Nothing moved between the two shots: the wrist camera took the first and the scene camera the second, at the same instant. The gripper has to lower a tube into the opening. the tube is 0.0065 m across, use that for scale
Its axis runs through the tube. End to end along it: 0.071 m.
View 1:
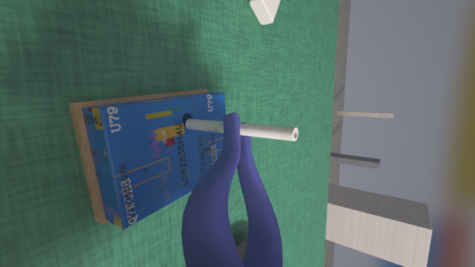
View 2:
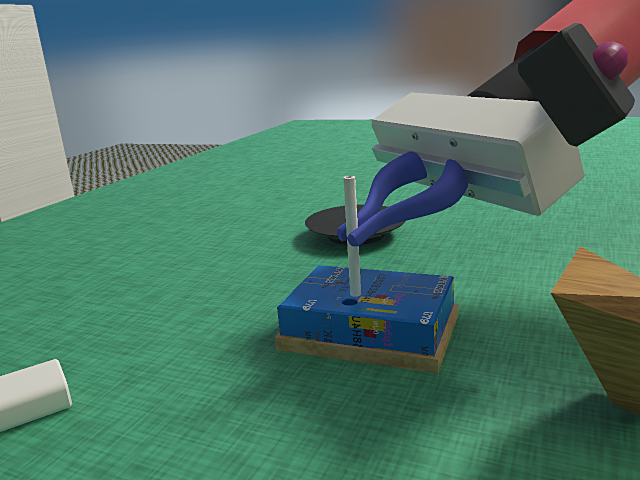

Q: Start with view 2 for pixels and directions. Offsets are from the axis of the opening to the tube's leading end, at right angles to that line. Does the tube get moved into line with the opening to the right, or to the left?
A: left

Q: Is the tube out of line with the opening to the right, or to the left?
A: right
